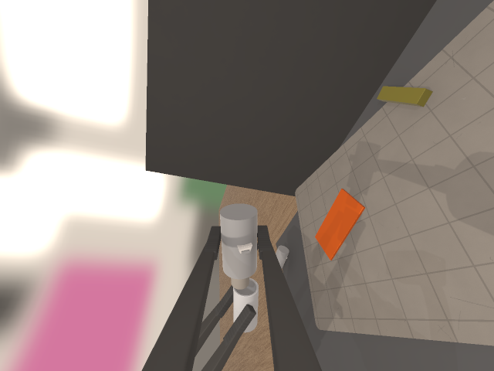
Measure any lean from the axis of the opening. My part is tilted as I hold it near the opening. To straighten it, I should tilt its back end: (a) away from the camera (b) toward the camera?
a
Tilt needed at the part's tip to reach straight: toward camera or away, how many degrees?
Toward, 2°
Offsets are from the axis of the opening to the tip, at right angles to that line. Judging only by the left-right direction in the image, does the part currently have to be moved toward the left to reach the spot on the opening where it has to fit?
No
